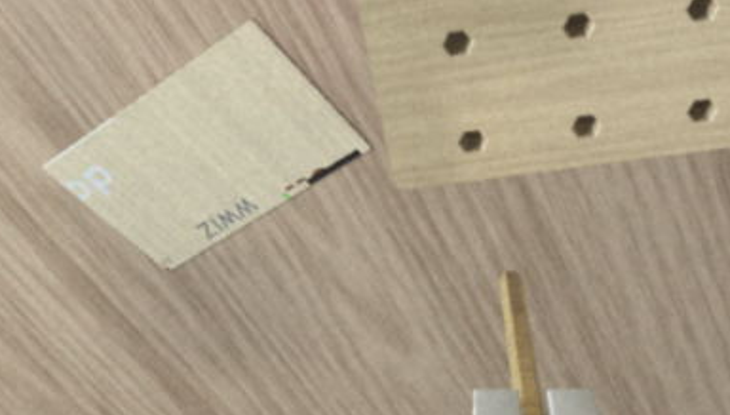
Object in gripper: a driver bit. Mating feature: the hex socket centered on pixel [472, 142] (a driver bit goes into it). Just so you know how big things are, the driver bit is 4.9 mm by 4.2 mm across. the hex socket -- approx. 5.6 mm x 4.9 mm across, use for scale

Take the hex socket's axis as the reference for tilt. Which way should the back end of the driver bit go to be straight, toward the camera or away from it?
Away from the camera, by 7°.
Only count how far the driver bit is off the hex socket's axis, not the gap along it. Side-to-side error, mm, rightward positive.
4.3 mm
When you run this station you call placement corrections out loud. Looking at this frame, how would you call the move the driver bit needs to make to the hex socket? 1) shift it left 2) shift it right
1
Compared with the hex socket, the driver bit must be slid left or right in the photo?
Left
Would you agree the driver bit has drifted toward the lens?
No
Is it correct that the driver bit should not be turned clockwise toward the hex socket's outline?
Yes
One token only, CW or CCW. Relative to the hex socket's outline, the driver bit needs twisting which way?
CCW
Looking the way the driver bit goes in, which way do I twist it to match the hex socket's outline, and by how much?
Counterclockwise, 9°
